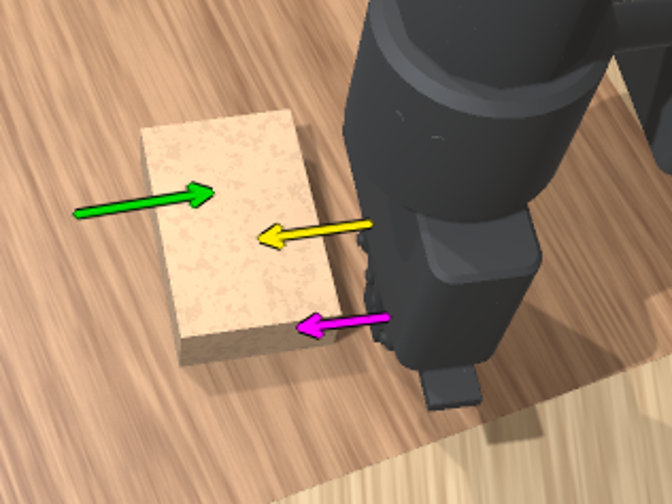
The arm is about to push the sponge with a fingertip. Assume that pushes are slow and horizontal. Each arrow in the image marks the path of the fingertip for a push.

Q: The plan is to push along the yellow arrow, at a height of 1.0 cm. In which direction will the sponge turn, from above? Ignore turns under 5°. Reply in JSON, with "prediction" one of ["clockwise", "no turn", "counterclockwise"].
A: {"prediction": "no turn"}
